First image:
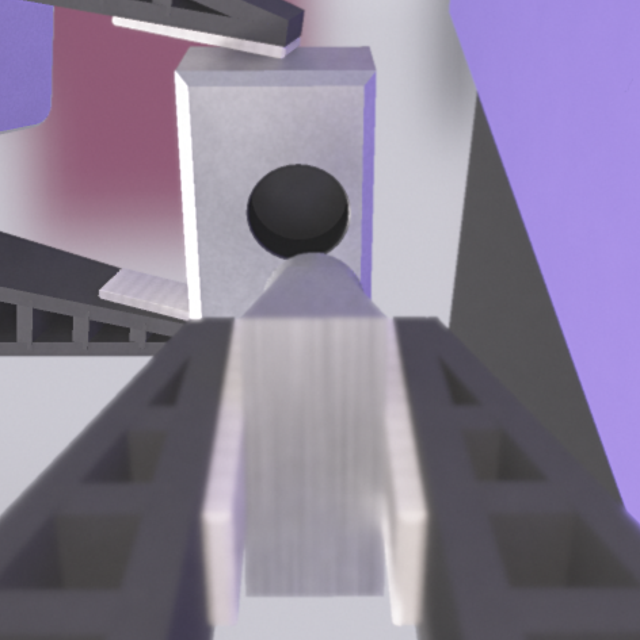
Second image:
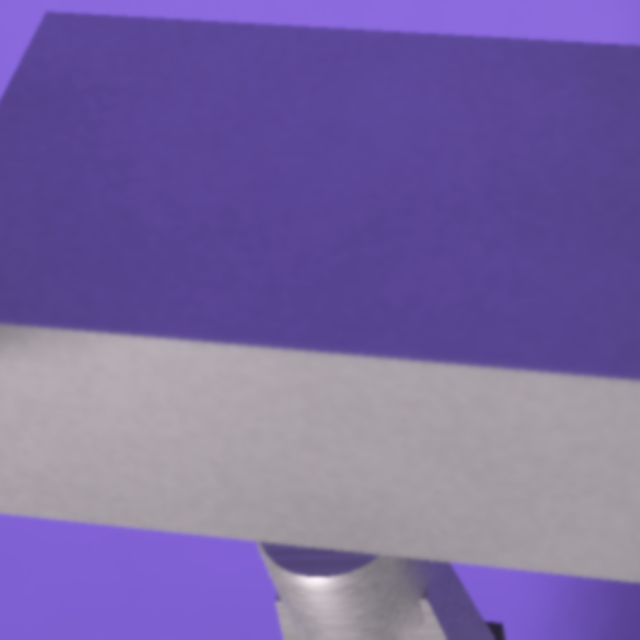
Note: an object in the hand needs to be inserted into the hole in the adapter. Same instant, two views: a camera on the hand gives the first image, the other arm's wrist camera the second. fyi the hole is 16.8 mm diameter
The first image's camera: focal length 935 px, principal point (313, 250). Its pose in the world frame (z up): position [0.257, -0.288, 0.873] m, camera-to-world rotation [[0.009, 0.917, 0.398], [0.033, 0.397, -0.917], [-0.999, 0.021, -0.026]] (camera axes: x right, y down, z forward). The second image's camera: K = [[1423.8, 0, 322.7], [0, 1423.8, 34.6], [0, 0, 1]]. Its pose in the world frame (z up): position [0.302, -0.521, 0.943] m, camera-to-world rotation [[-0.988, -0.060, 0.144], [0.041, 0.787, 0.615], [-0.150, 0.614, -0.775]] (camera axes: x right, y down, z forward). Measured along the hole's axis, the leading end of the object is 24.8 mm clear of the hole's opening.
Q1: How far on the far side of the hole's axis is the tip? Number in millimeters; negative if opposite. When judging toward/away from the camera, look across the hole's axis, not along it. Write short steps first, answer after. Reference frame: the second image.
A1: The second image: tip at (331, 508), hole at (367, 346)
The first image: tip at (313, 302), hole at (298, 213)
Let g be the gap along the axis, d the offset away from the second image's camera, and s the offset to the right in the second image
s ≈ -3.6 mm
In the second image it looks 14.2 mm out along the axis: 0.66 g - 0.75 d - 0.02 s = 14.2
In the first image it looks 2.6 mm across the axis (right is positive): 0.99 d + 0.12 s = 2.6
Solving: g = 24.9 mm, d = 3.1 mm
Answer: +3.1

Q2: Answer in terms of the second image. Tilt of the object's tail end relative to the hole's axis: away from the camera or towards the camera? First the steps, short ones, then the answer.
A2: Tip at (331, 508)
10 mm back along its center line: (357, 574)
If it were straight, that would be at (335, 573)
The difference has a component of 3.3 px towards the camera
At about 9.56 px/mm, that's 3.3 / 9.56 = 0.3 mm
Its tail end leans asin(0.3 / 10) = 2° that way, so its tip points away from the camera
Answer: towards

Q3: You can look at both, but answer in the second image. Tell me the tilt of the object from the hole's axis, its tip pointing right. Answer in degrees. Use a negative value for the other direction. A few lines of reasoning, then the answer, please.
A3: Tip at (331, 508)
10 mm back along its center line: (357, 574)
If it were straight, that would be at (335, 573)
The difference has a component of 22.3 px right
At about 10.66 px/mm, that's 22.3 / 10.66 = 2.1 mm
Its tail end leans asin(2.1 / 10) = 12° that way, so its tip points left
Answer: -12
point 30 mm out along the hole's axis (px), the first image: (295, 292)
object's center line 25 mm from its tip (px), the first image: (313, 354)
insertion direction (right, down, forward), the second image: [-0.04, -0.81, -0.59]
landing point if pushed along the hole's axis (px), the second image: (321, 318)
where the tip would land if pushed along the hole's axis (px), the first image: (313, 236)

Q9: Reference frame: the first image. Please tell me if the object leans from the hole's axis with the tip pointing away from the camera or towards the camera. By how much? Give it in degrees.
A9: 12° away

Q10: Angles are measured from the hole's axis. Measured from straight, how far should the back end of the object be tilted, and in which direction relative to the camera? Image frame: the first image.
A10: 12°, away from the camera
